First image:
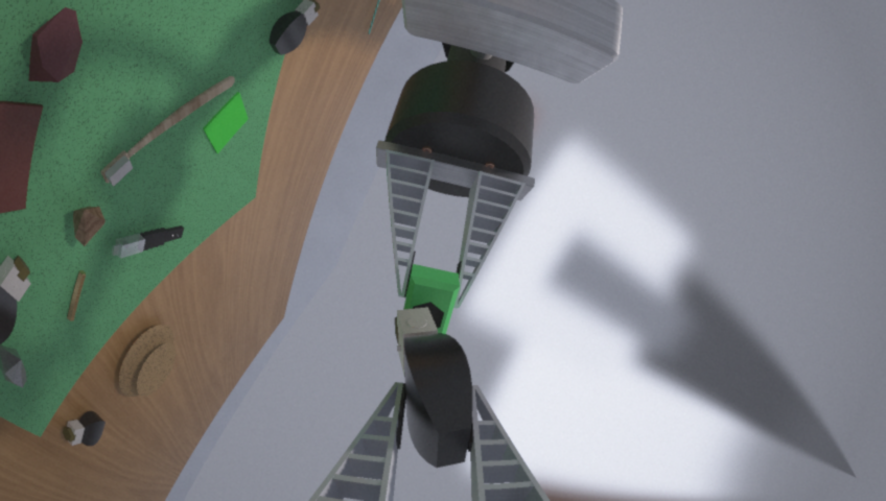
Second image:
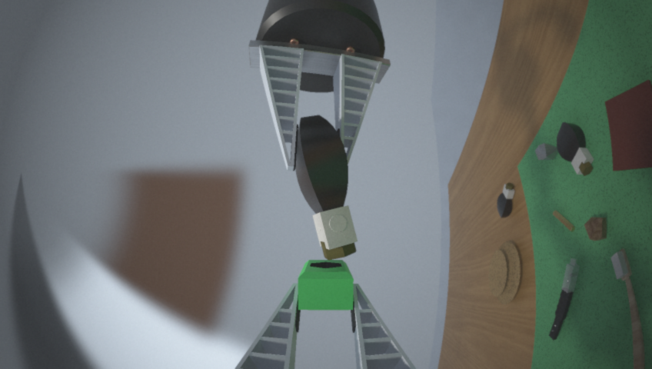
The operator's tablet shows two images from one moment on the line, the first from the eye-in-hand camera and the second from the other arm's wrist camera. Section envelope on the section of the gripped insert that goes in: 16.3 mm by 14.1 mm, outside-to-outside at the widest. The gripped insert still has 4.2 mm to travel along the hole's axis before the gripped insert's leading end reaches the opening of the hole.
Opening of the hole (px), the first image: (426, 317)
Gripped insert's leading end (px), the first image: (410, 323)
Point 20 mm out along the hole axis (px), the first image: (425, 342)
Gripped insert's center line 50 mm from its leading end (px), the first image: (438, 408)
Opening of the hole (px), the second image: (325, 264)
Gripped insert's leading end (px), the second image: (340, 255)
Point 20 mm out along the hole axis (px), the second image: (325, 222)
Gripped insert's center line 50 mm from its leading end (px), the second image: (315, 155)
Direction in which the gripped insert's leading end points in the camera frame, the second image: [0.25, 0.96, -0.16]
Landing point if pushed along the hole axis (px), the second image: (340, 263)
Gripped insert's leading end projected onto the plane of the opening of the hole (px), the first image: (410, 318)

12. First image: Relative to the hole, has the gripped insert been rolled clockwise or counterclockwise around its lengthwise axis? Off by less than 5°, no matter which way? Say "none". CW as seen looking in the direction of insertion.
Counterclockwise

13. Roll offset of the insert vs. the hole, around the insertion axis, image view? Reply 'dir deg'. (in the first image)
ccw 11

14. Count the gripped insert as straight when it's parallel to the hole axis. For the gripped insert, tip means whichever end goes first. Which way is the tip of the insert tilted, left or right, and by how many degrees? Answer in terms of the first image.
Left, 14 degrees

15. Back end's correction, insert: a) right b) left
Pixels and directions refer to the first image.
b

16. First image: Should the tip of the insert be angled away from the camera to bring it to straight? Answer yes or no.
yes

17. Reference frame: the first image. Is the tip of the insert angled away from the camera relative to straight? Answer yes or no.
no

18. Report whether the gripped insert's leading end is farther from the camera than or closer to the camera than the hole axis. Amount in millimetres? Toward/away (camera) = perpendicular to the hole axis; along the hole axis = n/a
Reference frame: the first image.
Farther, 1.5 mm

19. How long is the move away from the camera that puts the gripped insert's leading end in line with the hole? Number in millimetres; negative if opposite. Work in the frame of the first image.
-1.5

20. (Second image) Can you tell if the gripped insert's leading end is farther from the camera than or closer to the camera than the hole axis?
Farther

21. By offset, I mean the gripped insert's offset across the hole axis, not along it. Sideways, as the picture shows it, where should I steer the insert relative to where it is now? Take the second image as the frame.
Further left

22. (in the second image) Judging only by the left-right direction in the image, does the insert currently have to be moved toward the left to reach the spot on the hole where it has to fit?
Yes
